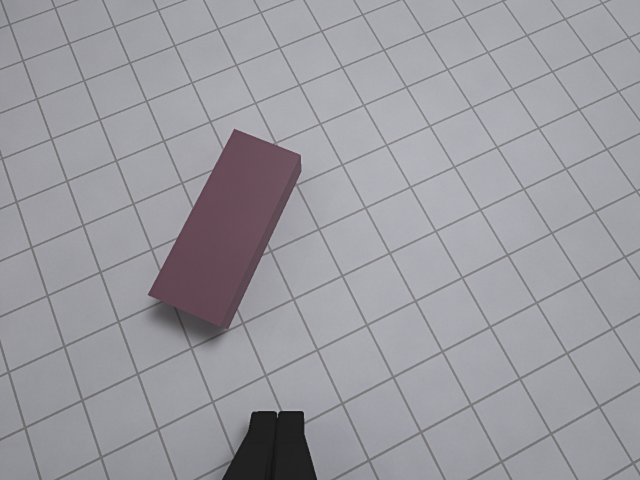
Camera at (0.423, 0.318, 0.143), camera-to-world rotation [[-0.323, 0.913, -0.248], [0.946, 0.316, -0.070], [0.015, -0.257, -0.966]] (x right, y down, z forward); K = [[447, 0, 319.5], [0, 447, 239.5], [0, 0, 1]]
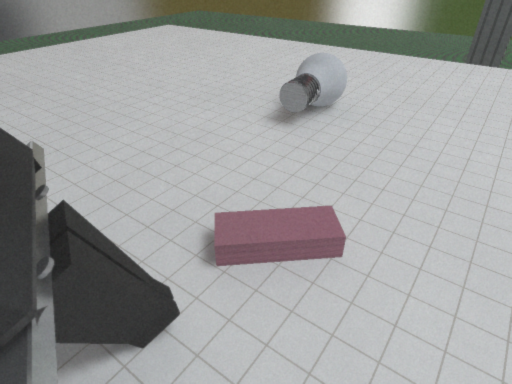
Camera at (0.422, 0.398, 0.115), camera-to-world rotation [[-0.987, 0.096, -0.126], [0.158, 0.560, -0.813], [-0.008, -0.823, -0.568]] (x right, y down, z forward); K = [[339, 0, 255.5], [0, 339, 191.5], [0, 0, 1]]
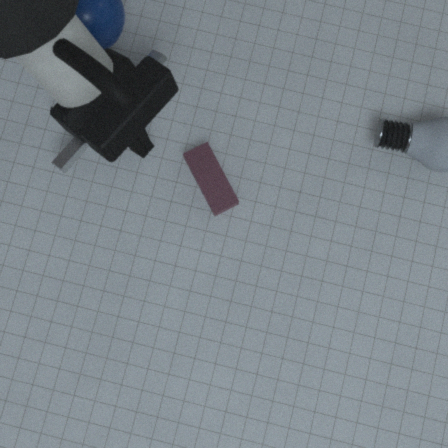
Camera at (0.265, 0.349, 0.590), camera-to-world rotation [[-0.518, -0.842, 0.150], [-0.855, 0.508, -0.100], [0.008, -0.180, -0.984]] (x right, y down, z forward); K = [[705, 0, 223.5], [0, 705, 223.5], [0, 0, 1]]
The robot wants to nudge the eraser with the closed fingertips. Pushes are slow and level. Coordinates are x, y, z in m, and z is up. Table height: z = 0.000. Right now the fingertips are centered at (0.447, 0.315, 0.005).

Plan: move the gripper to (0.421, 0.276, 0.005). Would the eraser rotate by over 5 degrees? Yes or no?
Yes
